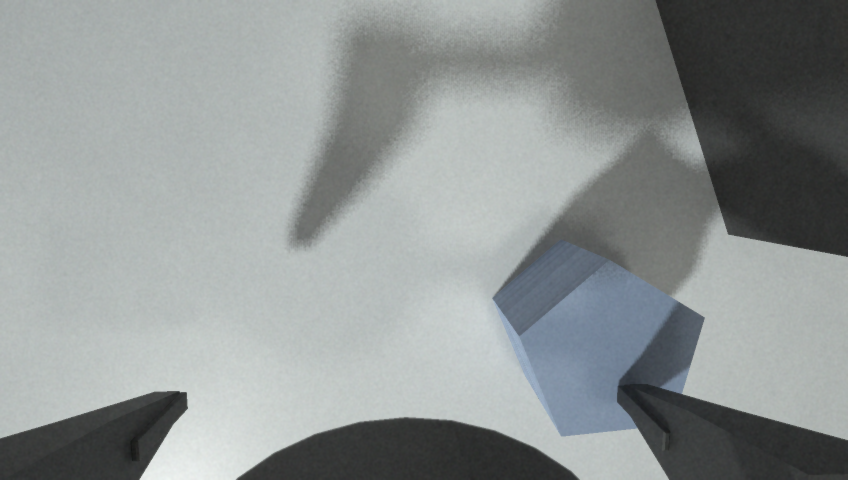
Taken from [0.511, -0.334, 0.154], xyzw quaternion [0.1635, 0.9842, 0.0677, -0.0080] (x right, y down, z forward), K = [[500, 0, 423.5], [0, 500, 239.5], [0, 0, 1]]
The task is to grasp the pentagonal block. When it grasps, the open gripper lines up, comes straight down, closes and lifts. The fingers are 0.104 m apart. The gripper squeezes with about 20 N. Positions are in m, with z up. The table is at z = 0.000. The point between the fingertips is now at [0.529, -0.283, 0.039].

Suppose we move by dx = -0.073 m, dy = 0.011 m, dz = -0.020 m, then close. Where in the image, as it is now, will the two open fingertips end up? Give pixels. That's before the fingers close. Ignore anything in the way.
[477, 318] and [835, 314]

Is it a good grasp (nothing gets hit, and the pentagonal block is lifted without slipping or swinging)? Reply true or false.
true

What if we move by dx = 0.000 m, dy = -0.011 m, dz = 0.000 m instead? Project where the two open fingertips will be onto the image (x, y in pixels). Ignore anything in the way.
[169, 357] and [604, 351]

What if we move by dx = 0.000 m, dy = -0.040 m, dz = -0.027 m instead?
[174, 229] and [540, 228]

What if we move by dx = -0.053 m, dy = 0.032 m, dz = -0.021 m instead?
[436, 407] and [787, 402]

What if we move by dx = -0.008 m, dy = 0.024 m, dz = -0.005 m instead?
[261, 466] and [660, 458]
